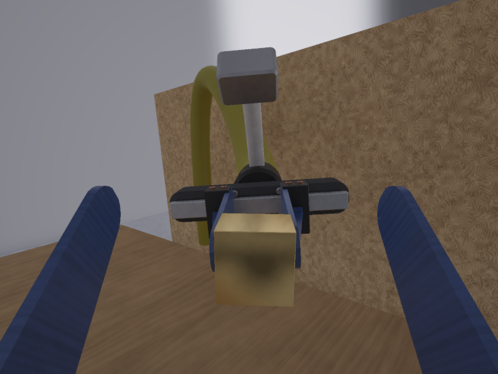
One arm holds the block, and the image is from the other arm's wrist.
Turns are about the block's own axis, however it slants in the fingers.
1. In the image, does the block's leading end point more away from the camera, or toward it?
toward

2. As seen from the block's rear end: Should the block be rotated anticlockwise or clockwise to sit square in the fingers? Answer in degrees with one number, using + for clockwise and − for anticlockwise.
4

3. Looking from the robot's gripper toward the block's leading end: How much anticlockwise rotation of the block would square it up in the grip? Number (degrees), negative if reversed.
-4

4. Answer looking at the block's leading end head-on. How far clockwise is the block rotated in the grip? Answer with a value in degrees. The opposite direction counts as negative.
4
